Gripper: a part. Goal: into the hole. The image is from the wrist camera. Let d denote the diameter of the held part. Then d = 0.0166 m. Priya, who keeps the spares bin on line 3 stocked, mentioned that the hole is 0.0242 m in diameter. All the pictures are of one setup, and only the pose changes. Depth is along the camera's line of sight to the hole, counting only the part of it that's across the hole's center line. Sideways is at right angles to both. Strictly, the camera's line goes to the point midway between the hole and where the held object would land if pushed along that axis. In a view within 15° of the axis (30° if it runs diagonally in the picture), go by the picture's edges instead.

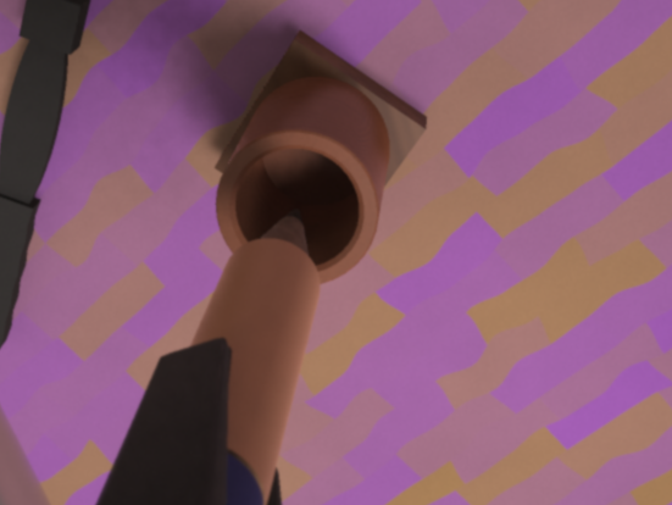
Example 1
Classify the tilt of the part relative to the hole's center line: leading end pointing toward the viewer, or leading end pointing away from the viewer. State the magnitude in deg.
0.0 degrees

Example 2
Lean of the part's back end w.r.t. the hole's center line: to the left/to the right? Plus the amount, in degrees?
0.0 degrees

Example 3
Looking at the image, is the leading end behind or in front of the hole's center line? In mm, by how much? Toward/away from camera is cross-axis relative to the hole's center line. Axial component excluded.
0.0 mm

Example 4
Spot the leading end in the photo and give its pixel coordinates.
(295, 212)

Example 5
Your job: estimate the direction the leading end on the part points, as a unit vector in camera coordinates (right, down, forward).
[0.13, -0.51, 0.85]

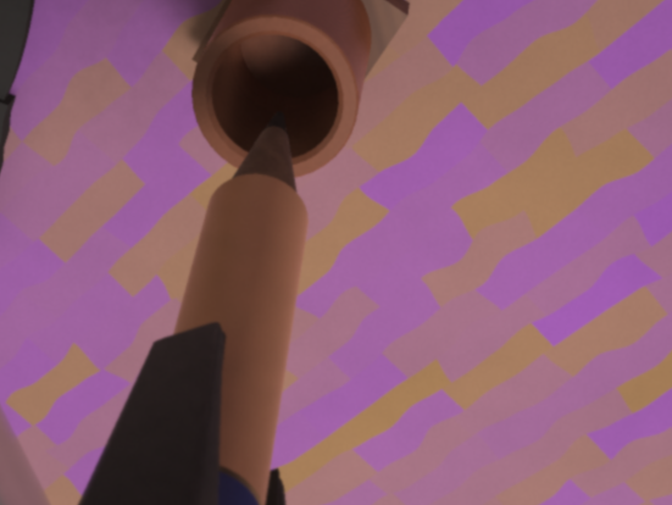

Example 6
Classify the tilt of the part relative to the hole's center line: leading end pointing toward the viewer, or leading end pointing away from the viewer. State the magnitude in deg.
toward, 7.5 degrees

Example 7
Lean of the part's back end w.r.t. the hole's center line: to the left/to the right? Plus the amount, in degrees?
right, 3.8 degrees

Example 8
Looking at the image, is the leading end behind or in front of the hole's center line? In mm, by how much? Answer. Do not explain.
in front, 0.7 mm

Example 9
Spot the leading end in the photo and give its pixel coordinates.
(279, 115)

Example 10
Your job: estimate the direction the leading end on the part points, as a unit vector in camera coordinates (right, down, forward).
[0.10, -0.68, 0.72]

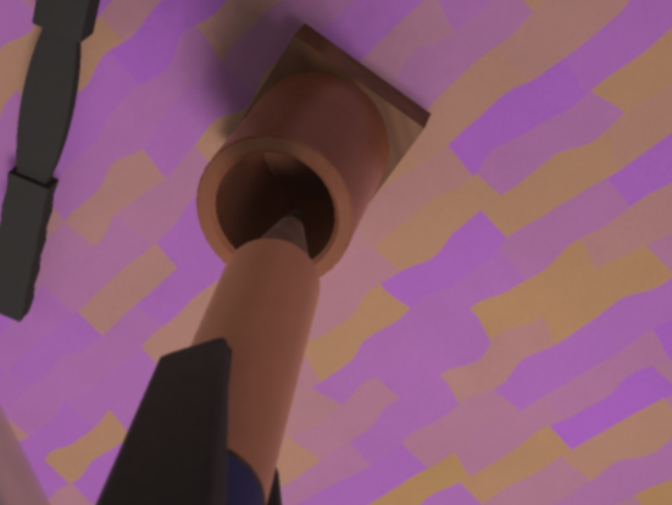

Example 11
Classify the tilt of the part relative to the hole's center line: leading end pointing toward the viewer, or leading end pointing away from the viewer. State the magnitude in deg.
away, 6.2 degrees

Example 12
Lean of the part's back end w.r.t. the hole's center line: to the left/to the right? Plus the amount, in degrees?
right, 4.3 degrees

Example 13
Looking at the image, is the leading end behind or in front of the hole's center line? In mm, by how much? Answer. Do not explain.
in front, 3.8 mm

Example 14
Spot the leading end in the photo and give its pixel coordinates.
(295, 212)

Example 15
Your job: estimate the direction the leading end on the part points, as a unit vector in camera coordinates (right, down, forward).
[0.13, -0.51, 0.85]

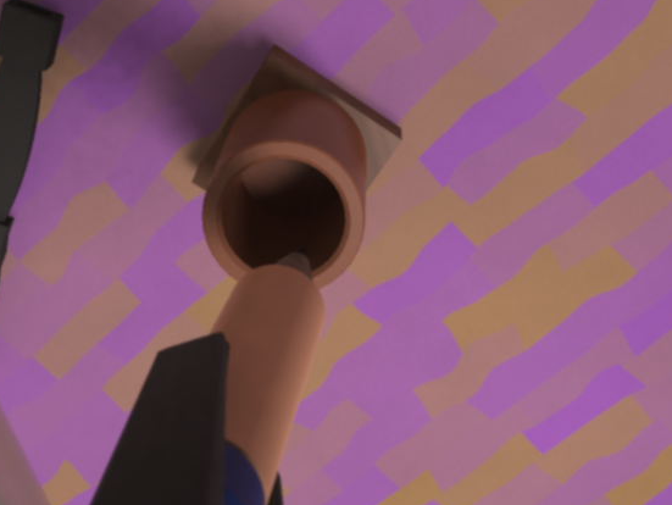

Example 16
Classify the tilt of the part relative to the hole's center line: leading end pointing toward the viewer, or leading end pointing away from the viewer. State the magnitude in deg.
away, 2.9 degrees

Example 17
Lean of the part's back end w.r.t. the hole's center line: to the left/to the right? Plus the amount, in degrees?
left, 4.8 degrees

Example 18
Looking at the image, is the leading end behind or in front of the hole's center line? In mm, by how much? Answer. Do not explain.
behind, 5.0 mm

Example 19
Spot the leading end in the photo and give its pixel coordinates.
(302, 251)

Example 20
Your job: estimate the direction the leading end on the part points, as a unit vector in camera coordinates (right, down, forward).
[0.14, -0.43, 0.89]
